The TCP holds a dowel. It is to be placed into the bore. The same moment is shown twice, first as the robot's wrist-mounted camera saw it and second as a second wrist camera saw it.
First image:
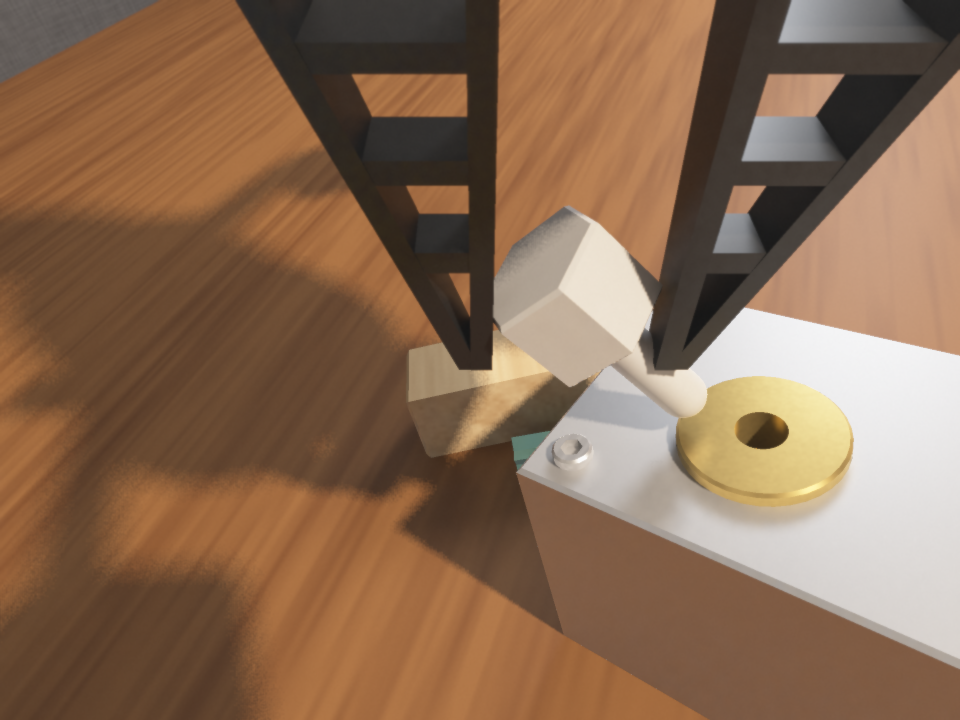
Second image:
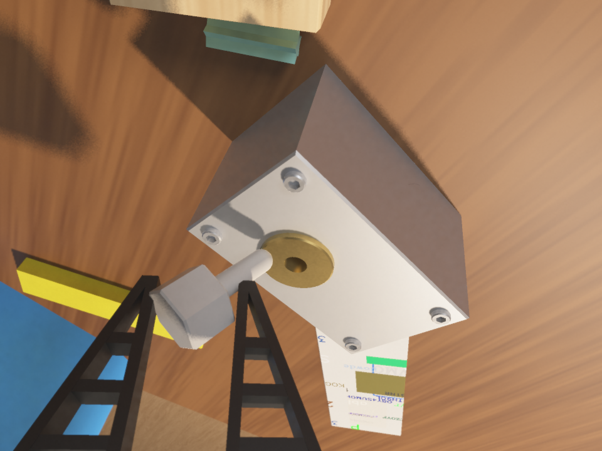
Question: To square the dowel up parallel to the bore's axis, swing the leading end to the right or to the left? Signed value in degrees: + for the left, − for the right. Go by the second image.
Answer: 33
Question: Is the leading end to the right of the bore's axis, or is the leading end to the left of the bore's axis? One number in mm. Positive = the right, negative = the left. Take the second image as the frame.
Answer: -7.2
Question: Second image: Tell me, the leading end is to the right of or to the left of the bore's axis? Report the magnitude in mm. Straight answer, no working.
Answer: Left, 7.2 mm
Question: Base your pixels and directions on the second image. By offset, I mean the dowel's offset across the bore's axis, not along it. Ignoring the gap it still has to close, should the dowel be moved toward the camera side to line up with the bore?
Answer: No
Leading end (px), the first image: (696, 406)
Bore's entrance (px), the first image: (761, 430)
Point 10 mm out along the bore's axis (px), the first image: (762, 369)
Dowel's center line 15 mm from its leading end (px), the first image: (620, 340)
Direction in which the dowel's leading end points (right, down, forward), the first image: [0.72, 0.54, 0.44]
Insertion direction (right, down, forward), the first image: [0.22, 0.75, 0.63]
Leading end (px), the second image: (269, 255)
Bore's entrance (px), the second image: (295, 264)
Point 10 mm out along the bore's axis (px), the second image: (287, 295)
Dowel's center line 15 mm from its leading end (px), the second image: (223, 286)
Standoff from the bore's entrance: 2.0 mm
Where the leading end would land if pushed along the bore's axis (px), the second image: (271, 249)
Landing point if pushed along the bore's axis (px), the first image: (696, 417)
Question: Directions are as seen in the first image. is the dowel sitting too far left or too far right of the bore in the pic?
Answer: too far left
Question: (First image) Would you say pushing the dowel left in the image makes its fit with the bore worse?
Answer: Yes
